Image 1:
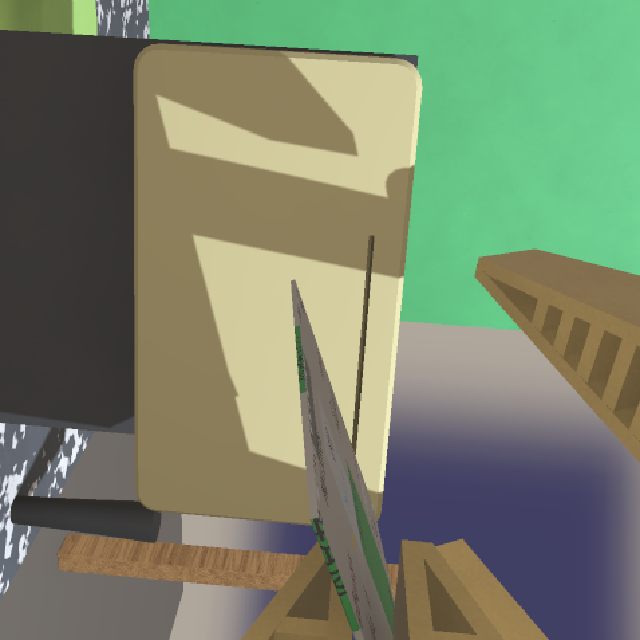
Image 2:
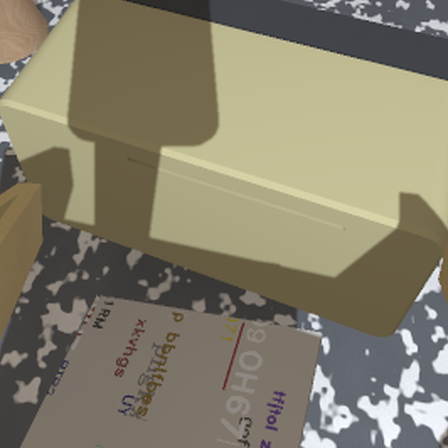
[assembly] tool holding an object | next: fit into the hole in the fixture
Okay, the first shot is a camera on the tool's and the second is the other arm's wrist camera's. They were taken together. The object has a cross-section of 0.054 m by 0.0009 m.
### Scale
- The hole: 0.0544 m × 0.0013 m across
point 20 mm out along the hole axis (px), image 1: (361, 381)
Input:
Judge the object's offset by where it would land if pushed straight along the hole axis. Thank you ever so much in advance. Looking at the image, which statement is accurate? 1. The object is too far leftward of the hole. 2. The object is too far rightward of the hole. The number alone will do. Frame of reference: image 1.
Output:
1
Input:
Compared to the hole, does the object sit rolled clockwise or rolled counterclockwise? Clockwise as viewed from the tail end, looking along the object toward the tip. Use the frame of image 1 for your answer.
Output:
counterclockwise
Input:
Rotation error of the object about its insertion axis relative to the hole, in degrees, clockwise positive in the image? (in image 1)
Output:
-21
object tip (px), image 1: (334, 400)
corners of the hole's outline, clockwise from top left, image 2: (131, 158), (340, 225), (340, 228), (131, 161)
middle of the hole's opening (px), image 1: (362, 349)
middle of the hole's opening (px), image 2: (231, 192)
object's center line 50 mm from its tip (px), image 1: (358, 537)
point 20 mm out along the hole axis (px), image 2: (202, 269)
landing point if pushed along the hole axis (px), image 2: (237, 205)
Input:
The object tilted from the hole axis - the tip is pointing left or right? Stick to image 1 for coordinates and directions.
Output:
left
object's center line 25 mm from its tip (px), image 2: (154, 435)
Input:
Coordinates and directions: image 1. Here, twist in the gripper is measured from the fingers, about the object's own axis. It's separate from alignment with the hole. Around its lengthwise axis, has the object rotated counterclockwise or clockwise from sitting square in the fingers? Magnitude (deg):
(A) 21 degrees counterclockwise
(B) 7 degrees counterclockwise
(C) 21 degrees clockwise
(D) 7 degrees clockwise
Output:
A
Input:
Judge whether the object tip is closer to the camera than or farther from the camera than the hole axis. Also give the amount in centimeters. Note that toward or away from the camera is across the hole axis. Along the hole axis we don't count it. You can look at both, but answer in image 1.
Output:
farther, 0.18 cm
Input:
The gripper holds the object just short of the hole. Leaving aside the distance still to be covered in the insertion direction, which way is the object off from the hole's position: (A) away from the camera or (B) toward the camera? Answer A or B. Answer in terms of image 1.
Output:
A
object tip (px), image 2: (199, 312)
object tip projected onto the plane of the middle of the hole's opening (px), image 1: (339, 355)
